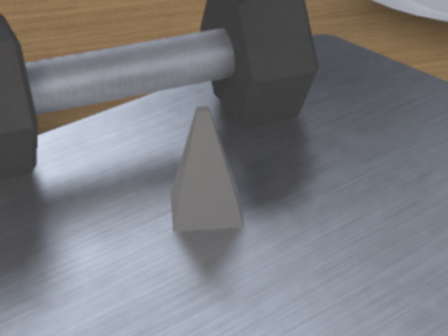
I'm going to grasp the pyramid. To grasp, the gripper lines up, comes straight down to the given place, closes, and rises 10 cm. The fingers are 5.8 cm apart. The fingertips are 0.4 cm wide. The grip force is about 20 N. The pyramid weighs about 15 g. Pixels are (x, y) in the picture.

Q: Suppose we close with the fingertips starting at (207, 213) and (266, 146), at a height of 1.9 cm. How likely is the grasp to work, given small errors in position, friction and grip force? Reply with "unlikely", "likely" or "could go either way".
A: unlikely
